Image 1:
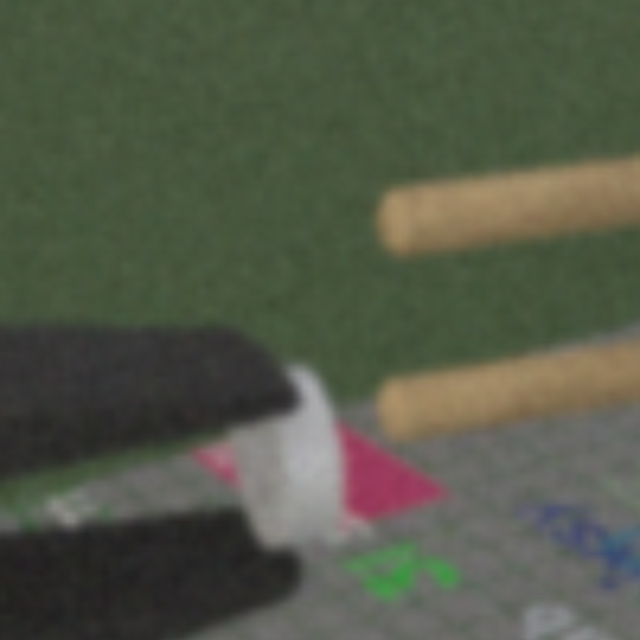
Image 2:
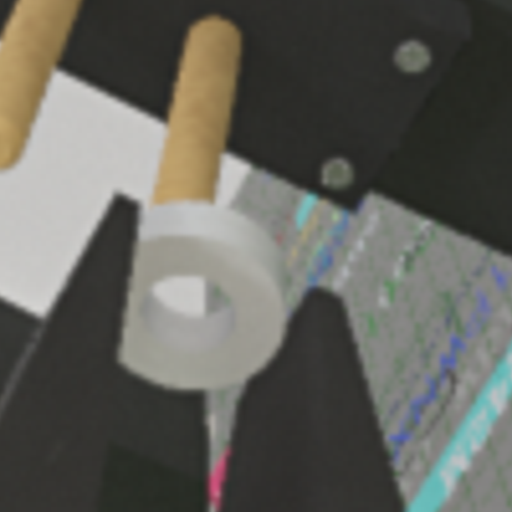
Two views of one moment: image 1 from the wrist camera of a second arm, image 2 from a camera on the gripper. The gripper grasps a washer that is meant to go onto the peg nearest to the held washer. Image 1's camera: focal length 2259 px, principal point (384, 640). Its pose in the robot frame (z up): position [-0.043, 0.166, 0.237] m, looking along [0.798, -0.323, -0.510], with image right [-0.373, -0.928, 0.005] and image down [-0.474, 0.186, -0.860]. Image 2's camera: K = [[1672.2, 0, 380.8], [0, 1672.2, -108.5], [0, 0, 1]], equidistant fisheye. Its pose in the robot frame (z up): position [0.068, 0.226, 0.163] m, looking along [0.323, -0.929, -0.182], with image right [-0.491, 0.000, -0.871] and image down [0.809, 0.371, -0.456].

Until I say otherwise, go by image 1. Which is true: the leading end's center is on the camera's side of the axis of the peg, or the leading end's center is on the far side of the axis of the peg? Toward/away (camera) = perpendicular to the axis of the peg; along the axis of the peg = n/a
camera's side
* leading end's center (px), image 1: (313, 453)
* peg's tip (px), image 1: (385, 413)
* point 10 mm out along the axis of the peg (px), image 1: (298, 428)
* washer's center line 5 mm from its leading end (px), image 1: (269, 460)
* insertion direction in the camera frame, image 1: [0.93, -0.19, 0.32]
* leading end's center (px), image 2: (194, 278)
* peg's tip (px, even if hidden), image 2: (175, 240)
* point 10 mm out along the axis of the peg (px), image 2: (165, 296)
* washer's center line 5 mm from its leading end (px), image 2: (189, 308)
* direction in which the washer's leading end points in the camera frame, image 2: [0.00, -0.37, 0.93]
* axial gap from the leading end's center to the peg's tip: 9.4 mm
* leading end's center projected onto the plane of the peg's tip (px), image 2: (203, 225)
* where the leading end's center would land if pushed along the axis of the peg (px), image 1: (396, 439)
